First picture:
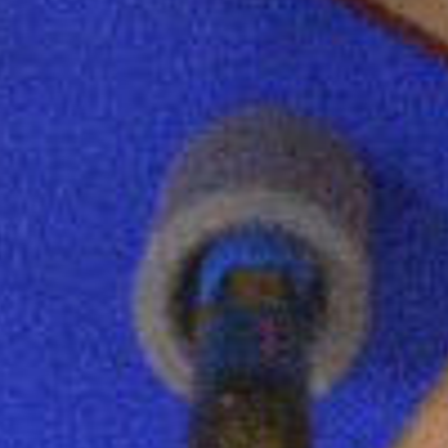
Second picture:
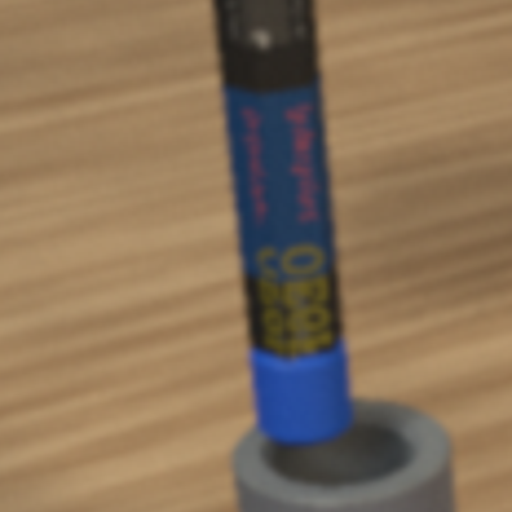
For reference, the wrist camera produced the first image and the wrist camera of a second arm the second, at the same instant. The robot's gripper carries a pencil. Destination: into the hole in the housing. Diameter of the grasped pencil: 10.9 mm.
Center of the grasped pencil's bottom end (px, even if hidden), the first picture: [254, 275]
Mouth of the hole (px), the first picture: [250, 306]
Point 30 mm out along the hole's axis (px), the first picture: [234, 415]
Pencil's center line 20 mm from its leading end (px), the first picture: [252, 343]
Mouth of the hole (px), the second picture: [341, 447]
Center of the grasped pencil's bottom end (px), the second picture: [305, 428]
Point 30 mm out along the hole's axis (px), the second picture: [317, 198]
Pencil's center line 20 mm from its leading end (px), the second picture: [289, 262]
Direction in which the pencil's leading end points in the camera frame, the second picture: [0.00, 0.83, 0.55]
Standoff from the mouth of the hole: 2.0 mm
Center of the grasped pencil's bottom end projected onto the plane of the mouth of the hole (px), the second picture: [307, 444]
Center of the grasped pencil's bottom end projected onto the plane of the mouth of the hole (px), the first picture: [255, 269]
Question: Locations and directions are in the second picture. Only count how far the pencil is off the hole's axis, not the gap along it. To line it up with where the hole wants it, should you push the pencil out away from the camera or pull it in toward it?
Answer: Pull in
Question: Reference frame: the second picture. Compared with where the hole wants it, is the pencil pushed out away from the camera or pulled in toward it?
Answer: Pushed out
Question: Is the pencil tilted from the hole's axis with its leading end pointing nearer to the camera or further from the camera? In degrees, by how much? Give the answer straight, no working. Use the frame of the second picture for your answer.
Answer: 2° nearer
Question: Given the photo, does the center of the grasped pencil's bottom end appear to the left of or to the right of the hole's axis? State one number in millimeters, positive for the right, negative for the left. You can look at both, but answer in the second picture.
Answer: -3.8
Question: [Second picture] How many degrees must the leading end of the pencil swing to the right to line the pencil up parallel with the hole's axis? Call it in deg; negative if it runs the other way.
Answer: 0
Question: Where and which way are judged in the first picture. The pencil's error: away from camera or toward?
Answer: Toward the camera.
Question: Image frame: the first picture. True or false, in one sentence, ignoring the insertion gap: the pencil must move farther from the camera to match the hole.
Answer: True, it must move farther from the camera.
